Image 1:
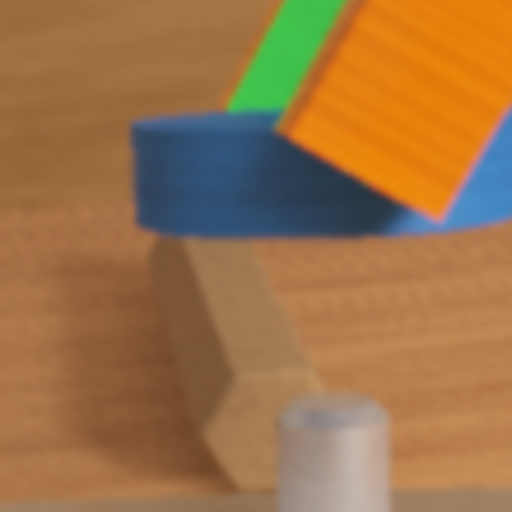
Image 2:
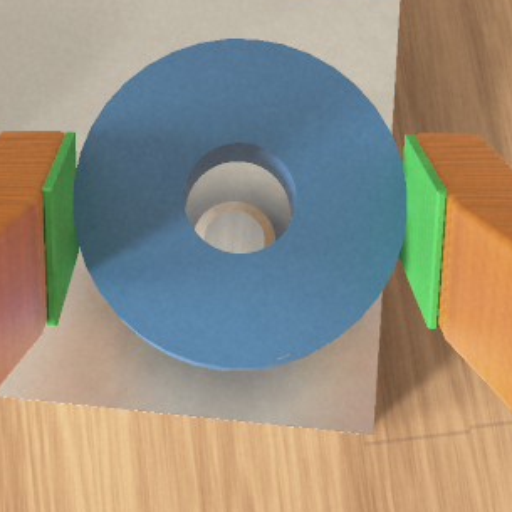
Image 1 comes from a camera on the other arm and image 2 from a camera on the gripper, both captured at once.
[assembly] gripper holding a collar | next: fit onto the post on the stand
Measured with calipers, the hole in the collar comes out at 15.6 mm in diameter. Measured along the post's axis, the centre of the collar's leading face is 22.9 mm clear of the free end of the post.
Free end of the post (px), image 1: [332, 401]
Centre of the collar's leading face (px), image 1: [325, 217]
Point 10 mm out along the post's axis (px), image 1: [331, 322]
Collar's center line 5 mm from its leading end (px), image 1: [324, 175]
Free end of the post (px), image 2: [234, 240]
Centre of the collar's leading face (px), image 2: [237, 212]
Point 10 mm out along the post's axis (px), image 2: [235, 231]
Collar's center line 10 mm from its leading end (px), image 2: [239, 200]
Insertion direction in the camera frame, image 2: [0.00, 0.24, 0.97]
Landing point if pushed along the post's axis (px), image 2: [234, 236]
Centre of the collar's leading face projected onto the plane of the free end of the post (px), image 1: [326, 401]
